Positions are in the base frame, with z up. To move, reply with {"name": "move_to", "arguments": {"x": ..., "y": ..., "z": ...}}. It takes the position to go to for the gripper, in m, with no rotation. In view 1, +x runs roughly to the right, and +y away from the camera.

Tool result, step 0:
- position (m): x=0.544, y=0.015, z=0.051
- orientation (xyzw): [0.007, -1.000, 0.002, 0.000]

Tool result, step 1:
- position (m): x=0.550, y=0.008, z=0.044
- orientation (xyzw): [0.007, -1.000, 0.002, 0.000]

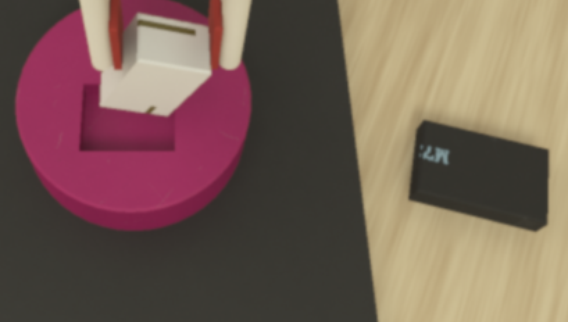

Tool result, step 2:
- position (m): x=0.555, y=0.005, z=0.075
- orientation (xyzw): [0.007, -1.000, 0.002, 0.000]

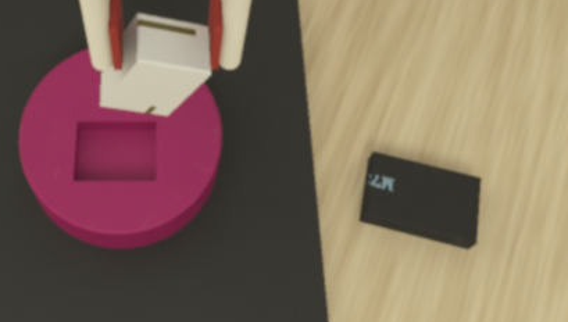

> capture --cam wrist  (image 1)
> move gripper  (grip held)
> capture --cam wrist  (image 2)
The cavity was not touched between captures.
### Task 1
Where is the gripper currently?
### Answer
x=0.555, y=0.005, z=0.075
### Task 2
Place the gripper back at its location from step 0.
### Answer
{"name": "move_to", "arguments": {"x": 0.544, "y": 0.015, "z": 0.051}}
